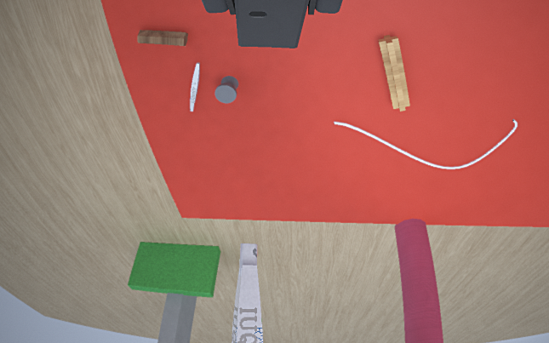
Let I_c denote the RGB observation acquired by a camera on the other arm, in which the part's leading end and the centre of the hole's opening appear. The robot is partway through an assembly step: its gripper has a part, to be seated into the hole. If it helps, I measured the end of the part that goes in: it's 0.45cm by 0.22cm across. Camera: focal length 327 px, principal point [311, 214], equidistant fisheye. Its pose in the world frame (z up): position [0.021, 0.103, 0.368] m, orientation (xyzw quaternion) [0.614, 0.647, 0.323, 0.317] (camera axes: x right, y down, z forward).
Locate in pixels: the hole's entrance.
[257, 14]
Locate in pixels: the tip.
[249, 243]
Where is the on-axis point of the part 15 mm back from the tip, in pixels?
[247, 302]
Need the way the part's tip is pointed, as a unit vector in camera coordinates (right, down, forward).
[0.02, -0.99, 0.16]
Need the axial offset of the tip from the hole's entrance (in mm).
67
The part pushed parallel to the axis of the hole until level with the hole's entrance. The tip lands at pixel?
[258, 14]
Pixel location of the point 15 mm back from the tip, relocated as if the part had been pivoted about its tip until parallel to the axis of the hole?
[250, 300]
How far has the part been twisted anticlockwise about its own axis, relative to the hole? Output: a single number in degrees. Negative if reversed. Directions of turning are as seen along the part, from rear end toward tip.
-15
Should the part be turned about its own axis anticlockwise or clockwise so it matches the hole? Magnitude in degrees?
15° anticlockwise
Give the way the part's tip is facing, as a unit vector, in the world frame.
[-0.46, -0.01, -0.89]
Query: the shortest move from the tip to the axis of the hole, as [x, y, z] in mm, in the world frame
[-0.1, -0.1, 0.1]
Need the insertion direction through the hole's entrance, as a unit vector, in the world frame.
[-0.57, -0.04, -0.82]
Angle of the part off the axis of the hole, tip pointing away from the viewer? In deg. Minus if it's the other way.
7
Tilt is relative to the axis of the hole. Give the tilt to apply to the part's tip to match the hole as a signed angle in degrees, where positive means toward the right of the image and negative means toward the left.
-3°
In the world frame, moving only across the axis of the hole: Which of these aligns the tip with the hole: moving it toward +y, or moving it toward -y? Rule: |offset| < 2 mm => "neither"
neither
